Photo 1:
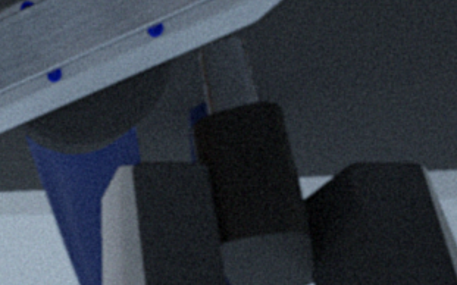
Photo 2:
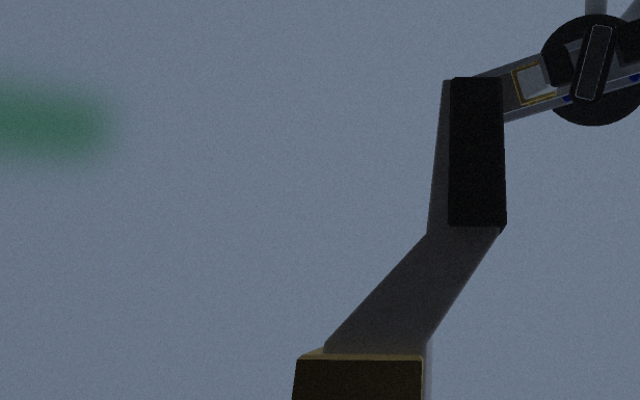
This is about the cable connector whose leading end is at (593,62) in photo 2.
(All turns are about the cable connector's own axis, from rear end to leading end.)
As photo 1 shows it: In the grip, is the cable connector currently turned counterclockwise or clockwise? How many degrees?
30.7° counterclockwise
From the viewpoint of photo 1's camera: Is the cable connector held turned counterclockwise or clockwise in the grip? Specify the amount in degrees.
30.7° counterclockwise
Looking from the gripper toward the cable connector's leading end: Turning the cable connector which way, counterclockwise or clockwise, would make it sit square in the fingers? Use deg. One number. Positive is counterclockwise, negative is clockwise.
-30.7
